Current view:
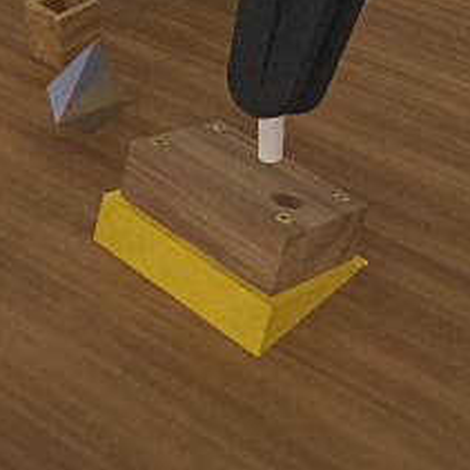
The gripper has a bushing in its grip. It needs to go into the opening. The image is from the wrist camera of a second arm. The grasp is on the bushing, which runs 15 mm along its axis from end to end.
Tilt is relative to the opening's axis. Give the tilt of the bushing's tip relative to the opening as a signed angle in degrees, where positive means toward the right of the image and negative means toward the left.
+10°
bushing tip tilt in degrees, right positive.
10
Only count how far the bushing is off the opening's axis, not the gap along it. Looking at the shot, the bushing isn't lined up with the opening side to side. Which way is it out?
Left
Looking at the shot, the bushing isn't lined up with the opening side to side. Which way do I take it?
Right
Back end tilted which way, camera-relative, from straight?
Toward the camera.
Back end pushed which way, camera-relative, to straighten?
Away from the camera.
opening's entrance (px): (287, 199)
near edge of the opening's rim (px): (286, 206)
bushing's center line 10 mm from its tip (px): (271, 122)
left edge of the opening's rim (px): (272, 195)
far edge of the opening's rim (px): (289, 192)
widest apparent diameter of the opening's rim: 32 px
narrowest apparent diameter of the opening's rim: 14 px
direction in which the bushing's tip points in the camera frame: [-0.05, 0.90, 0.44]
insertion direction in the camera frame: [-0.23, 0.93, 0.29]
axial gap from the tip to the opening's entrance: 11.0 mm
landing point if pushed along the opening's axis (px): (261, 193)
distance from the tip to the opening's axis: 7.1 mm
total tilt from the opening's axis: 14°
